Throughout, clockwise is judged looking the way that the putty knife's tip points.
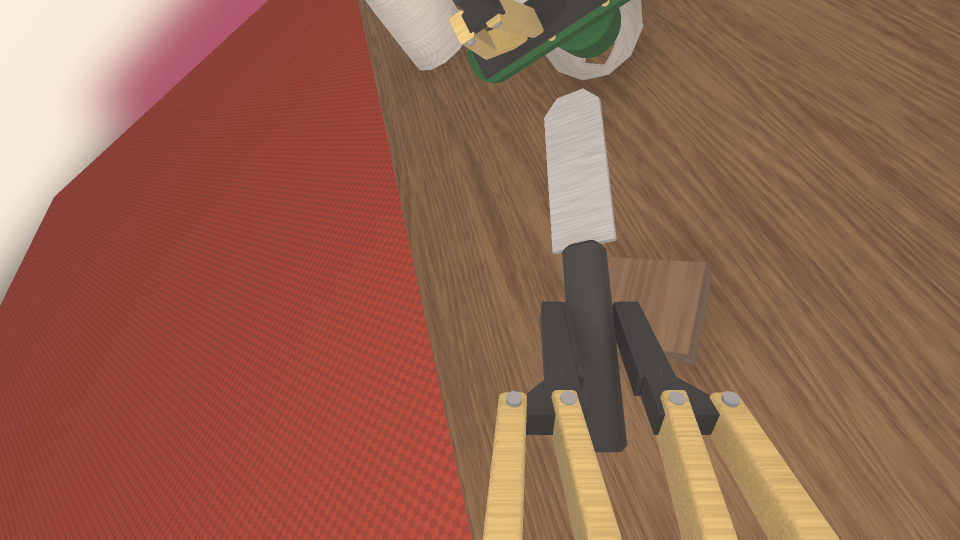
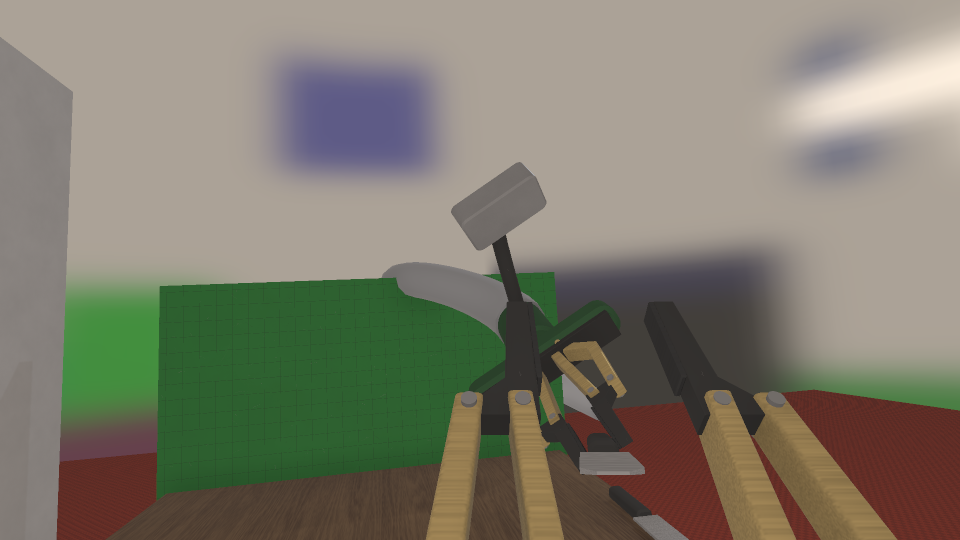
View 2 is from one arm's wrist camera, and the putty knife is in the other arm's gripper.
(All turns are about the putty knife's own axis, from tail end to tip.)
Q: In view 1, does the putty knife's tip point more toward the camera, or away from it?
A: away
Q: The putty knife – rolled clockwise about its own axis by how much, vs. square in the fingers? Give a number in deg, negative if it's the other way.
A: -31
